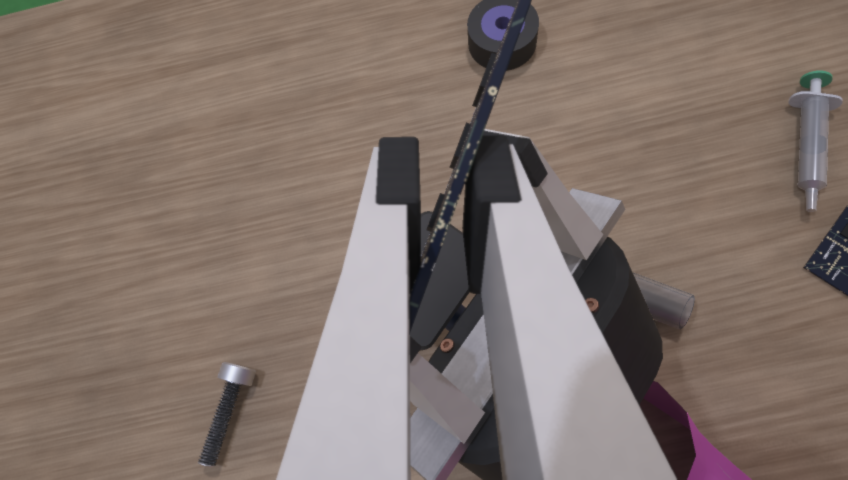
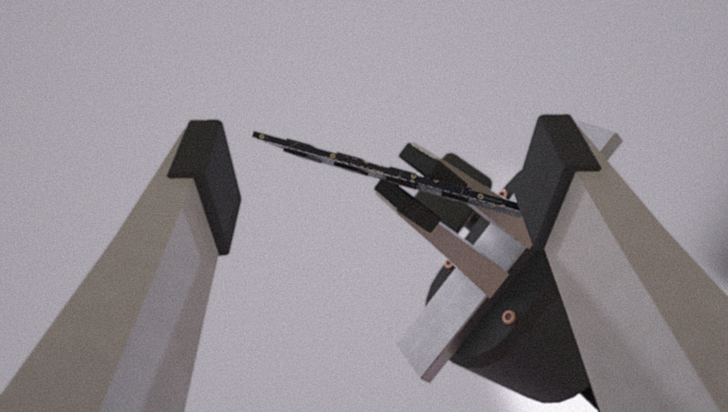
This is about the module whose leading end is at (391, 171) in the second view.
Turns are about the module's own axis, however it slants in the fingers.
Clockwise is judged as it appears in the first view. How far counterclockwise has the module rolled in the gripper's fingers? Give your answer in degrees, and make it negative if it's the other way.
-21
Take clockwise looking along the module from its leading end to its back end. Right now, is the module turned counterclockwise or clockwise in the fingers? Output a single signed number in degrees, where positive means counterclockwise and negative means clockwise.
21
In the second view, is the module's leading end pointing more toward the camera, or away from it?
toward
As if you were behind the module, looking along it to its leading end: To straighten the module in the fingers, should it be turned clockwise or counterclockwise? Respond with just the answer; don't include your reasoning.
counterclockwise
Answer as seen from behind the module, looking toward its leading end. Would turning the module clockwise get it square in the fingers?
no
